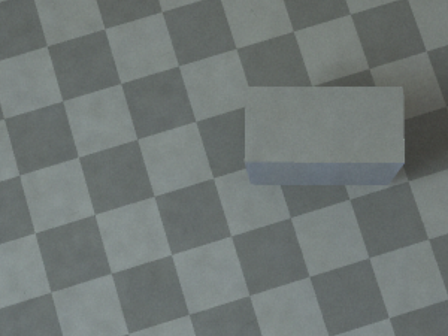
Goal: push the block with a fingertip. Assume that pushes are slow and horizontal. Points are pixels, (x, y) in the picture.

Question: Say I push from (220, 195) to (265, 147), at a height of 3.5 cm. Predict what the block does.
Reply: It slides, and turns clockwise by about 15° (seen from above).
